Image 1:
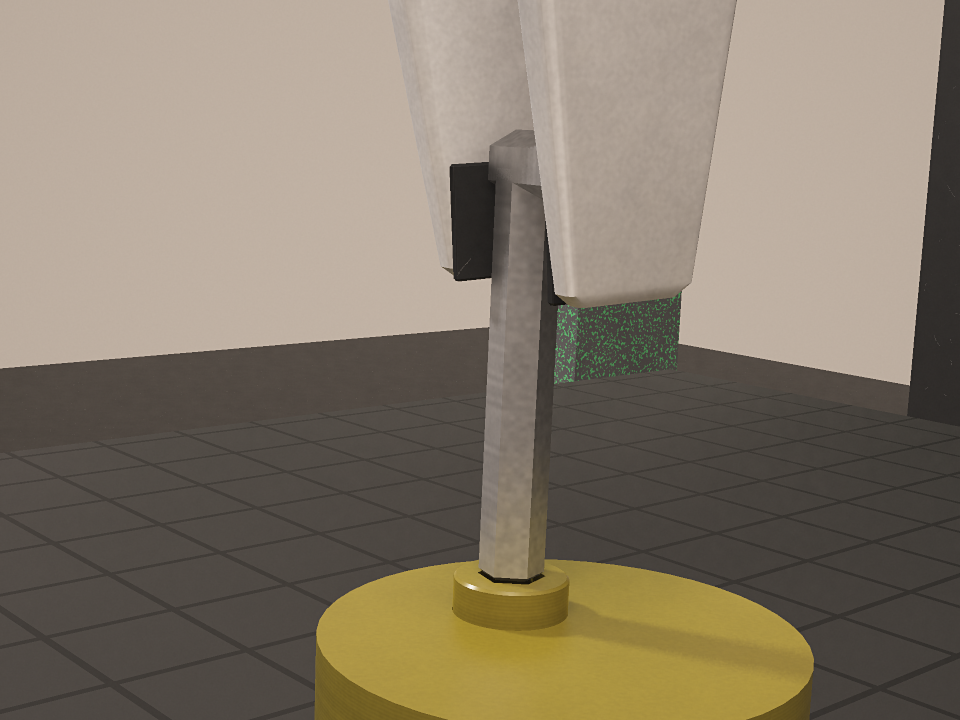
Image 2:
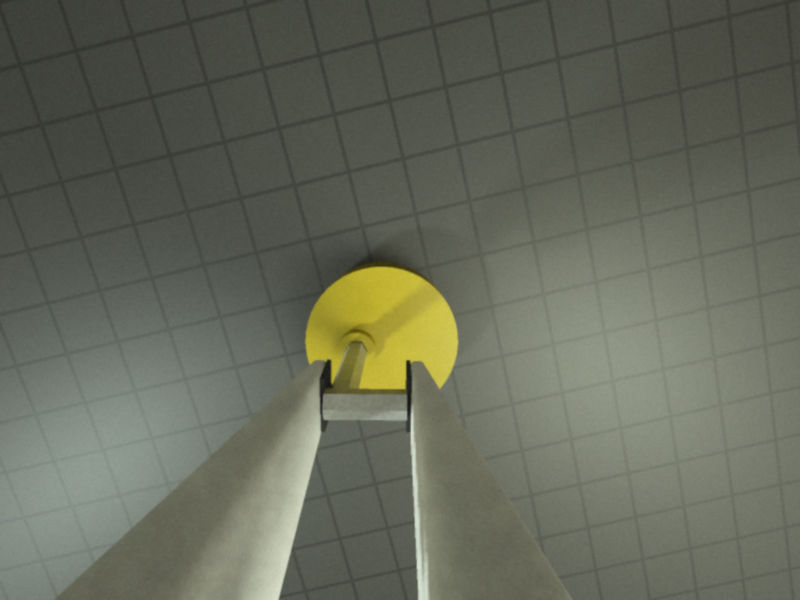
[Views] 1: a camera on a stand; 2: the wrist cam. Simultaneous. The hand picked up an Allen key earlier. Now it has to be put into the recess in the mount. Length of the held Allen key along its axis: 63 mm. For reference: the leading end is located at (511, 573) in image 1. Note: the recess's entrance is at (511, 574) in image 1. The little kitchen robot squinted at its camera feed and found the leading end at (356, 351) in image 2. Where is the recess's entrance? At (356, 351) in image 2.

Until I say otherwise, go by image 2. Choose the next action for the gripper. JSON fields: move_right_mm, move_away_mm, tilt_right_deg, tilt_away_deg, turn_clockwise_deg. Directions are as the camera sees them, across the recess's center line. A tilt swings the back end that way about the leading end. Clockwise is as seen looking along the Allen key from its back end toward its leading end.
{"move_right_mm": 0.0, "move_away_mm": -0.1, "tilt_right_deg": 0, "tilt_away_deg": 0, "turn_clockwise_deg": 0}
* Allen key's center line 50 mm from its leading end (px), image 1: (528, 223)
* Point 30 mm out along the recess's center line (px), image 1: (520, 368)
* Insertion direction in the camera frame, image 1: [-0.04, 0.99, 0.16]
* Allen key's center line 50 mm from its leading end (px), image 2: (343, 394)
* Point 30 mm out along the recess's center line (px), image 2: (349, 373)
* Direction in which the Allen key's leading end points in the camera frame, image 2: [-0.02, -0.16, 0.99]
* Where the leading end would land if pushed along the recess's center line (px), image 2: (356, 351)
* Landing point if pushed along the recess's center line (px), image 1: (511, 574)
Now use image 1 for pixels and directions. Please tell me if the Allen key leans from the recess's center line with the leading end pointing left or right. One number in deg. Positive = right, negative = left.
0
